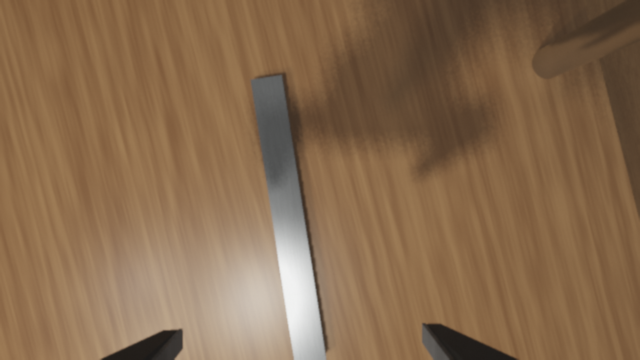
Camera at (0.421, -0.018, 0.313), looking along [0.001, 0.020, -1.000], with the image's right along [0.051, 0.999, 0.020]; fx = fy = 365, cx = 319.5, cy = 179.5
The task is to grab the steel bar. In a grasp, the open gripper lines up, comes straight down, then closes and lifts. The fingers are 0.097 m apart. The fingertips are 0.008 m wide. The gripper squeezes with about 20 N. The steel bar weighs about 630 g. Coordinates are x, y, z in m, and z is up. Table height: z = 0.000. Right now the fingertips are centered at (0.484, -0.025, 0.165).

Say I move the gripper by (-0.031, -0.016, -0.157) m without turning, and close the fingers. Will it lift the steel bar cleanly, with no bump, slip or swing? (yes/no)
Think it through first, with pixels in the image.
Open fingertips: (228, 221) and (344, 219)
Their height above the table: 0.008 m
Way in: clear.
The fingers overlap it by 0.006 m from their tips.
Width at the pads: 0.027 m
Once gripped, the pads press on it about 5° from head-on.
Weight: about 630 g
Center of mass: (289, 219), 0.001 m horizontally from the middle of where it's gripped
The pads can hold that.
Answer: yes

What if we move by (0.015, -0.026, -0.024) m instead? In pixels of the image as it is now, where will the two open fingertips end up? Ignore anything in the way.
(147, 350) and (354, 345)

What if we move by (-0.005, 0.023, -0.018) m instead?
(246, 306) and (458, 301)

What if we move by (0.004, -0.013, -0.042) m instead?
(187, 313) and (373, 308)

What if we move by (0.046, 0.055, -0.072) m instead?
(321, 357) and (480, 353)

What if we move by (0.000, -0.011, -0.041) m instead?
(190, 305) and (378, 301)

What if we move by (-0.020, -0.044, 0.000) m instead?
(71, 294) and (312, 289)
